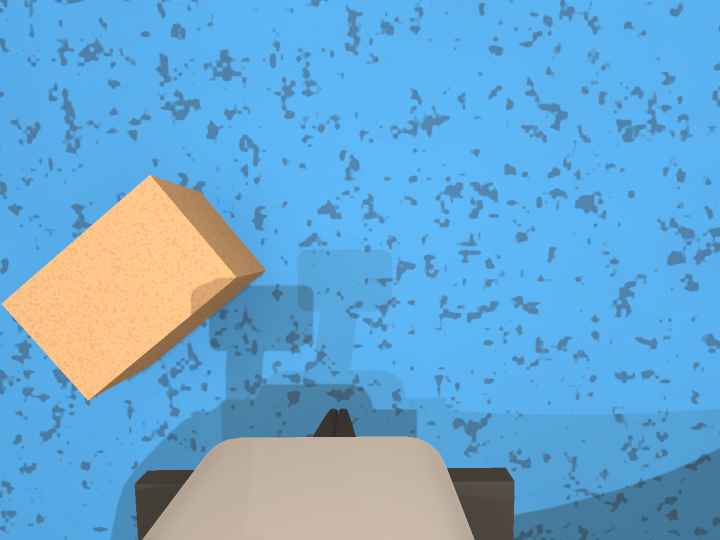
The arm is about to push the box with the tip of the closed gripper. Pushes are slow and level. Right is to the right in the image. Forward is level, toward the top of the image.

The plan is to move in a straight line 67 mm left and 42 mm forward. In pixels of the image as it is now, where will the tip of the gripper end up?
(168, 311)

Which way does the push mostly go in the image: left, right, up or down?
left

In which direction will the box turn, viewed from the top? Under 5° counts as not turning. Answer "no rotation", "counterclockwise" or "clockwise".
clockwise
